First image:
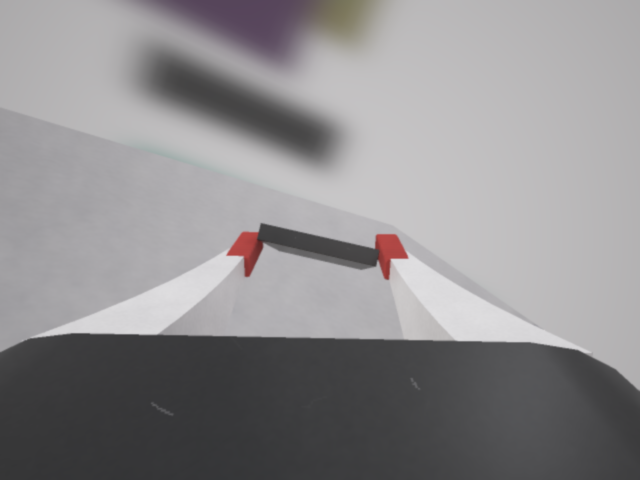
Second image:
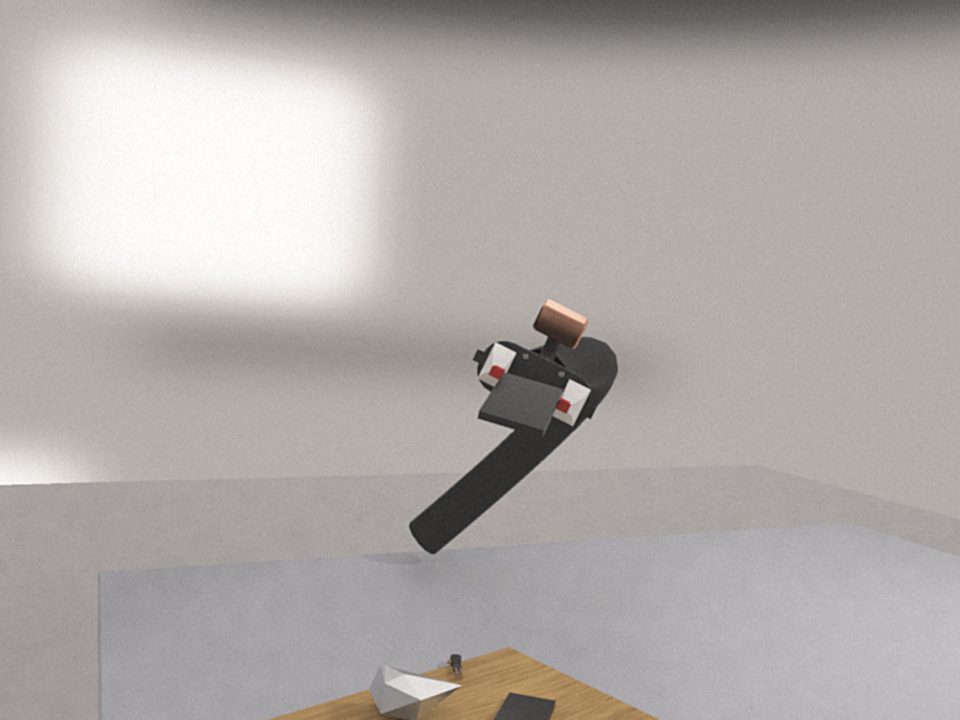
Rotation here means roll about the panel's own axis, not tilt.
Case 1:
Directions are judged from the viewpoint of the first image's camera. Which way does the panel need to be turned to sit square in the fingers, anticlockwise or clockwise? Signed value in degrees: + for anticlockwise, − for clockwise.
11.9
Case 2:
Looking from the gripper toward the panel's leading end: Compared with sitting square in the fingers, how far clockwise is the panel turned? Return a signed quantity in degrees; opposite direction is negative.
11.9
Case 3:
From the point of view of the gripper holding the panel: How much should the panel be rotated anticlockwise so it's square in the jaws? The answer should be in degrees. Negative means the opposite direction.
11.9
